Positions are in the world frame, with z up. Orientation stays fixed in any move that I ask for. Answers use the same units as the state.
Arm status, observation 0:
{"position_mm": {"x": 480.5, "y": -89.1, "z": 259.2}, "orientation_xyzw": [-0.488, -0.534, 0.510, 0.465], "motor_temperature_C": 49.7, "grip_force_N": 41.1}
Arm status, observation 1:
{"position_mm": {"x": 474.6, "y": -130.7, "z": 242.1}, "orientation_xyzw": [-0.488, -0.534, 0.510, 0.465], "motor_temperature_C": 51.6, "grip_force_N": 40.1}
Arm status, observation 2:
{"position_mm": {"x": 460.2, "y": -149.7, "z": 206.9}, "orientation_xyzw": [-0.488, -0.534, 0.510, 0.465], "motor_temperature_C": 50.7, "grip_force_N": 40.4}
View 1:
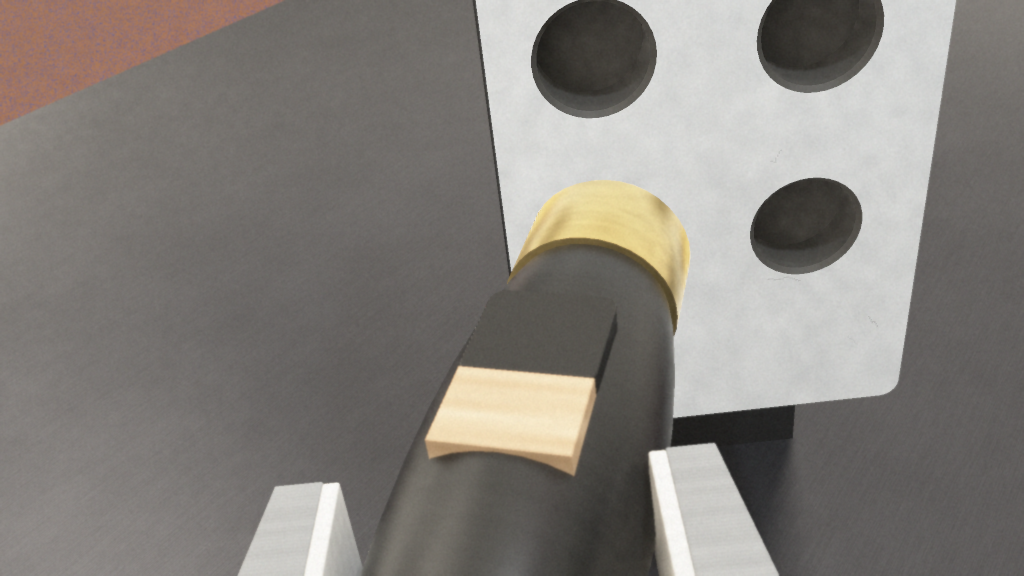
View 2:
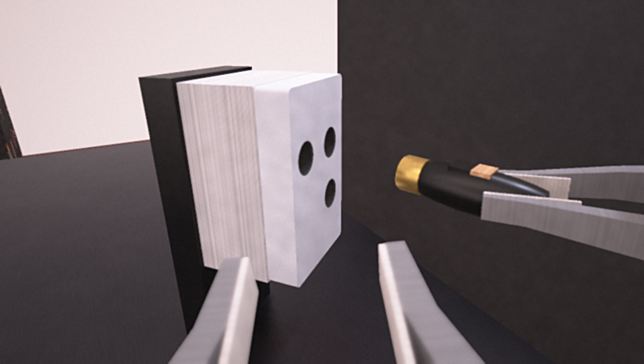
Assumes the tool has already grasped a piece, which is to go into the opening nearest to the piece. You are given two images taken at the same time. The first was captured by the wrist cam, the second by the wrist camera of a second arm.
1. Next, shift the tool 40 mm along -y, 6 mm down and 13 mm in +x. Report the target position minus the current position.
{"x": 13.0, "y": -40.0, "z": -6.0}
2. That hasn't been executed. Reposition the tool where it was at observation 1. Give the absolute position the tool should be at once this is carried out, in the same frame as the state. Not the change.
{"x": 474.6, "y": -130.7, "z": 242.1}
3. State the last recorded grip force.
40.4 N
